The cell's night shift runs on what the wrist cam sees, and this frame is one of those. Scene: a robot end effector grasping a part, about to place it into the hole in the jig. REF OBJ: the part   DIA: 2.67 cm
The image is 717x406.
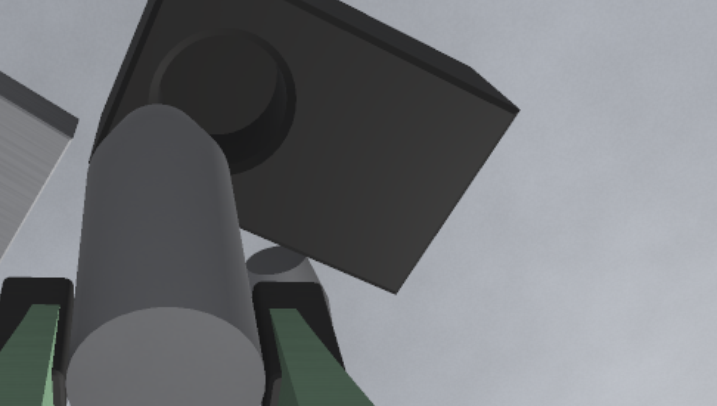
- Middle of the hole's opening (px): (222, 105)
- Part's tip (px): (157, 146)
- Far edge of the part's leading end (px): (159, 185)
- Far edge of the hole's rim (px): (223, 167)
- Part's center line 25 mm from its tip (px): (159, 209)
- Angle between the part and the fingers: 0.0°
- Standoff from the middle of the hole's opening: 30.0 mm
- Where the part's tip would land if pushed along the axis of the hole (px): (160, 103)
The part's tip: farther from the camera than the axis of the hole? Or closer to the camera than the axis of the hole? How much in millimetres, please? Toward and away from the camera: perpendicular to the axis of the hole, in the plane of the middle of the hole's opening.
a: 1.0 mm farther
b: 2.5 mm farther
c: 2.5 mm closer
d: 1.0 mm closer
d
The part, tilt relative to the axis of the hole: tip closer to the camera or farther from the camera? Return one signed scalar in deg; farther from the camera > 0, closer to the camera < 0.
-7.1
